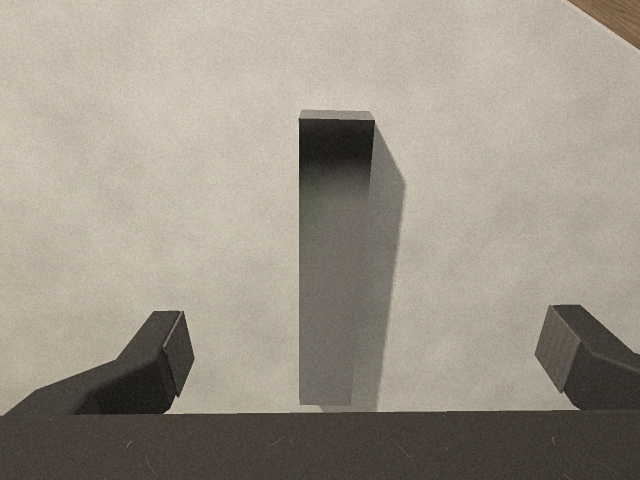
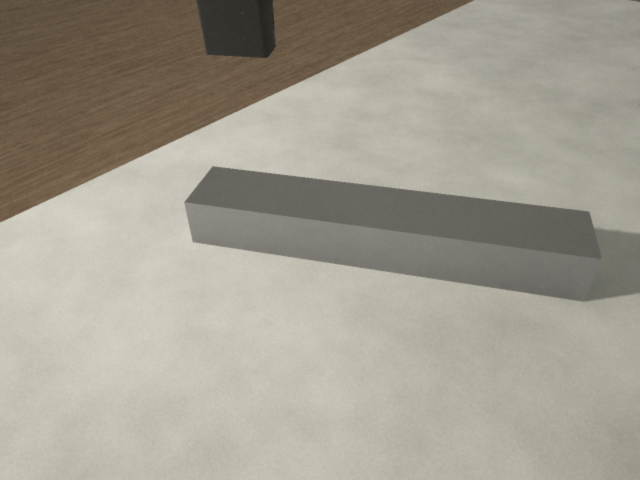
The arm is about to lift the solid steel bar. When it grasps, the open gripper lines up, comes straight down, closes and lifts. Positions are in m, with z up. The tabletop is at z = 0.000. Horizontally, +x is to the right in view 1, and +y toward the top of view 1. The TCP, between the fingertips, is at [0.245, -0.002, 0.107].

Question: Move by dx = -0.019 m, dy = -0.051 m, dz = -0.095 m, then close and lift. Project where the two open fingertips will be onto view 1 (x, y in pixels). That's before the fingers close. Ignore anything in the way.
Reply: [220, 292] and [402, 289]

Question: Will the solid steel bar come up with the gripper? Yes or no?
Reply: Yes

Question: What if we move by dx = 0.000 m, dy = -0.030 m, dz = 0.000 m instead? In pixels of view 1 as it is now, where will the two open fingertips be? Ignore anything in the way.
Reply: [203, 403] and [517, 400]

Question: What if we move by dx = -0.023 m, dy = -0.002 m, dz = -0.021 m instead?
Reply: [143, 299] and [441, 294]
